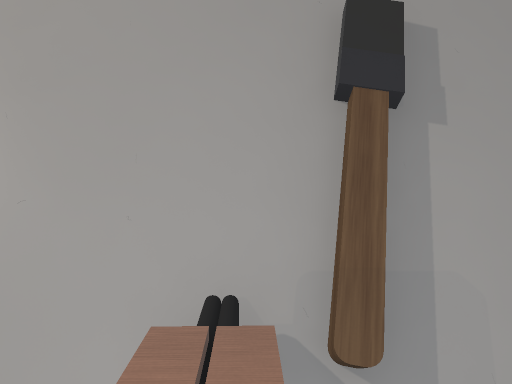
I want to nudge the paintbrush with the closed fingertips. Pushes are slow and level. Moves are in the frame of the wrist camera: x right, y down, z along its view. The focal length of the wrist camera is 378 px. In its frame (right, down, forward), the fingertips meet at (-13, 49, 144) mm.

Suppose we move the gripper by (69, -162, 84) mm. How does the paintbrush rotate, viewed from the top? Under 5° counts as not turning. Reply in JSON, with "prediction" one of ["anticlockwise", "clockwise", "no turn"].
{"prediction": "no turn"}
